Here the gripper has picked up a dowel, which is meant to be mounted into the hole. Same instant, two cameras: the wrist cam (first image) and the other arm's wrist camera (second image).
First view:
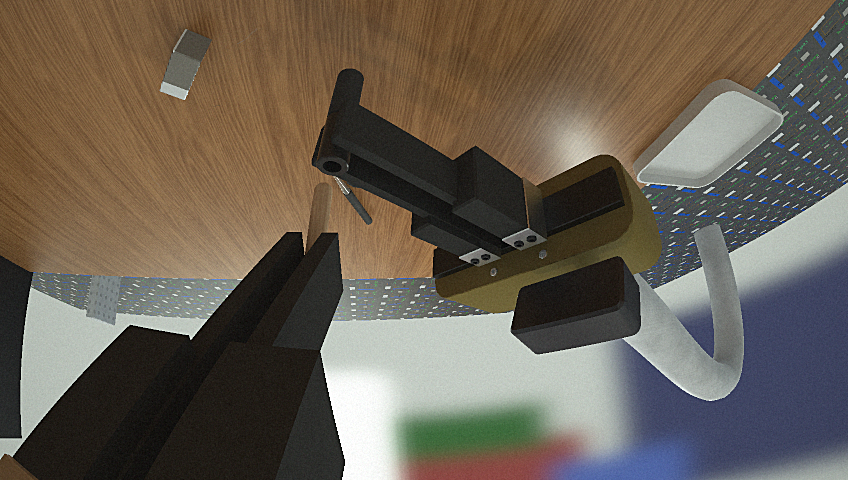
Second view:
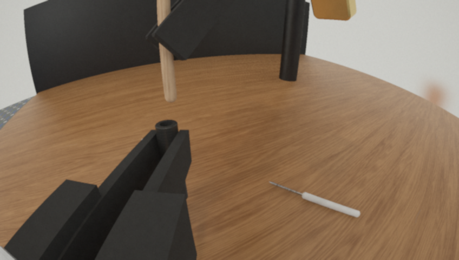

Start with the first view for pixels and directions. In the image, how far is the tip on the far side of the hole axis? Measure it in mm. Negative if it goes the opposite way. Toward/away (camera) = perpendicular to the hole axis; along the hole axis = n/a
-4.4

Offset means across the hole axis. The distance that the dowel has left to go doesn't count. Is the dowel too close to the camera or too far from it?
Too close

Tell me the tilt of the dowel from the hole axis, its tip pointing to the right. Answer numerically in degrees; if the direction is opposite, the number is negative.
-1.4

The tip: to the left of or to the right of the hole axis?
left
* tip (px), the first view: x=324, y=183
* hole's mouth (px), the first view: x=332, y=166
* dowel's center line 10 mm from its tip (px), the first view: x=320, y=208
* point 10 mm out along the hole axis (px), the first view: x=328, y=188
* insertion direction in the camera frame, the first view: [0.01, -0.90, 0.43]
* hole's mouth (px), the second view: x=166, y=123
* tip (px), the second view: x=171, y=102
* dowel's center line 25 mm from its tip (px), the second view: x=166, y=55
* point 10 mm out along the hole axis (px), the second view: x=163, y=105
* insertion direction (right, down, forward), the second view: [0.00, 0.91, 0.41]
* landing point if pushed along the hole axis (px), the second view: x=173, y=121
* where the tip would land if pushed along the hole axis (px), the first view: x=329, y=159
